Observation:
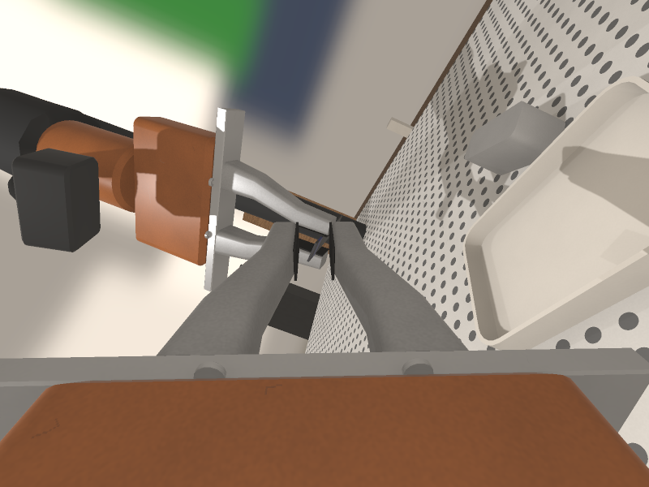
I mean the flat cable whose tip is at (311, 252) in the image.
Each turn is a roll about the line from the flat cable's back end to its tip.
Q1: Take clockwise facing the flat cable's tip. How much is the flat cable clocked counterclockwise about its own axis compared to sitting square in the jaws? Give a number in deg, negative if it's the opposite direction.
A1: -10.8
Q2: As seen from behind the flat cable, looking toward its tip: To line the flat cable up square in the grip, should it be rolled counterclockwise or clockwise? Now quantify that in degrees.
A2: Clockwise, 10.8 degrees
